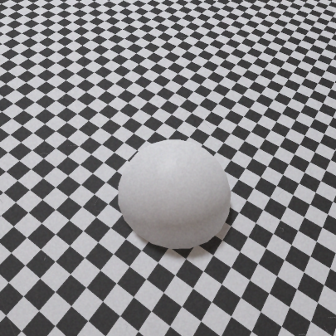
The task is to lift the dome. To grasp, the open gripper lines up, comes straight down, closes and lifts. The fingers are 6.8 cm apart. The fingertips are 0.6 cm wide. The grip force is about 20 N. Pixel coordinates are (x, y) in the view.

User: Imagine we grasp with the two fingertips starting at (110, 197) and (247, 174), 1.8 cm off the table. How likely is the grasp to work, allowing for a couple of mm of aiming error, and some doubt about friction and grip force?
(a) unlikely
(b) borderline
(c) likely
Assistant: a
